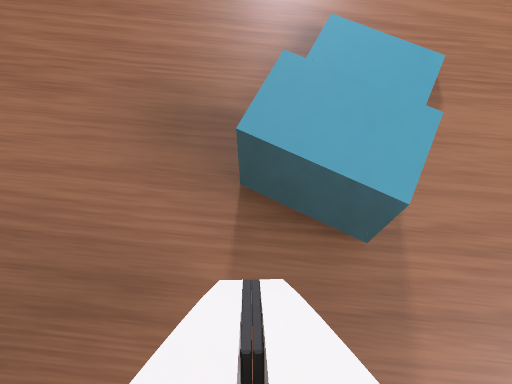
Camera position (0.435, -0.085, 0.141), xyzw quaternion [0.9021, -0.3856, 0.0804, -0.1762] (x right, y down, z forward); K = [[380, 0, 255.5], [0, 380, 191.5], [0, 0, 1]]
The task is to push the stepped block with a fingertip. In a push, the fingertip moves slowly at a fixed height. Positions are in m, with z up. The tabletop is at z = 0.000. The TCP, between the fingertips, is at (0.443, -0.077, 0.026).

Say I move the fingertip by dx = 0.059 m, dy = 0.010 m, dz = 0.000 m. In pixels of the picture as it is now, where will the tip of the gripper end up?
(349, 154)

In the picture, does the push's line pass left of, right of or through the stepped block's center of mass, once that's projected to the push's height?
Right of it

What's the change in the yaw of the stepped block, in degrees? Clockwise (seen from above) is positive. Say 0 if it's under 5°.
-17
